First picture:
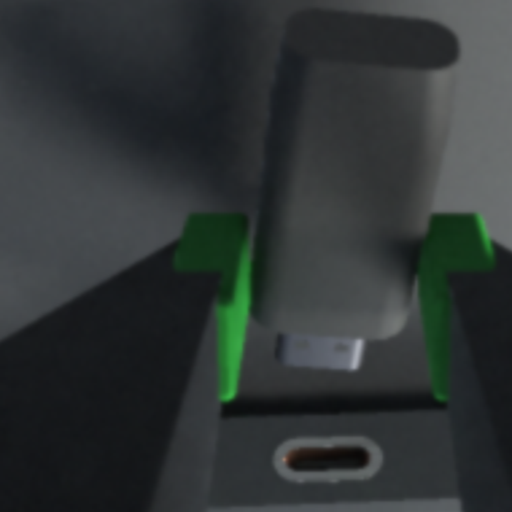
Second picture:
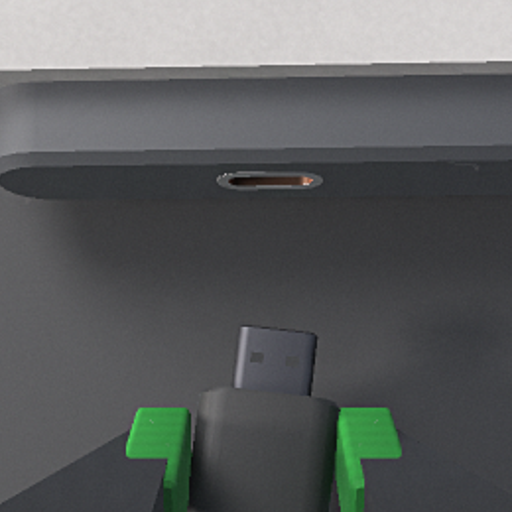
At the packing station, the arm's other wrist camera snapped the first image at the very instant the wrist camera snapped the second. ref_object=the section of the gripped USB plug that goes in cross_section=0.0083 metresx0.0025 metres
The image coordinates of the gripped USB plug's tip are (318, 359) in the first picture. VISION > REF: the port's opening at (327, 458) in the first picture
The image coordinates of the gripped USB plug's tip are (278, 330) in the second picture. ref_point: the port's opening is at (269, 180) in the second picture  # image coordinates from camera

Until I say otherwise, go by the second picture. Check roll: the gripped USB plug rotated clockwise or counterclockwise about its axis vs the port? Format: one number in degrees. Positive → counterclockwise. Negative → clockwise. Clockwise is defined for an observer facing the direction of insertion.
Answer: -3
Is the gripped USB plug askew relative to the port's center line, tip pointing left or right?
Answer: right
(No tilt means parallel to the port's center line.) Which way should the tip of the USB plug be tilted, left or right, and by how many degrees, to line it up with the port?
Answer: Left, 7 degrees
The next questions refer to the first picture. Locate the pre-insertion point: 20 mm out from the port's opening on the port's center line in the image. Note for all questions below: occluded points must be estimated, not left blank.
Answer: (327, 331)
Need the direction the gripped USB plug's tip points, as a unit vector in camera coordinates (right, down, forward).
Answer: [-0.12, 0.70, 0.71]
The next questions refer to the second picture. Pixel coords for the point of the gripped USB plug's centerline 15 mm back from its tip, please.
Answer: (261, 473)
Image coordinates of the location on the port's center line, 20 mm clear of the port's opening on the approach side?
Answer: (269, 367)
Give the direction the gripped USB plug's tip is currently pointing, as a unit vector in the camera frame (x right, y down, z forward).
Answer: [0.12, -0.99, 0.12]
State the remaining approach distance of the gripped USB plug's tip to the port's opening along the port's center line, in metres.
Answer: 0.0161 m
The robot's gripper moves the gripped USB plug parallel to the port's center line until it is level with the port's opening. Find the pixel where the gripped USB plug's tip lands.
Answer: (278, 180)
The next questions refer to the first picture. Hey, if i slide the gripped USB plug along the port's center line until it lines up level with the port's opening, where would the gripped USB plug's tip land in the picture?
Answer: (319, 459)
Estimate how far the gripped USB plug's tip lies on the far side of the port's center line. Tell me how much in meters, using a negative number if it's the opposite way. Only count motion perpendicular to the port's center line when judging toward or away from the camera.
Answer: -0.0001
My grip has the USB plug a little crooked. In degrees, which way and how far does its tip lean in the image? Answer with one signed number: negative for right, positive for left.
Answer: 7°
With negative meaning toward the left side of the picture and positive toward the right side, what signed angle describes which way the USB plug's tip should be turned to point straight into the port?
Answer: +7°
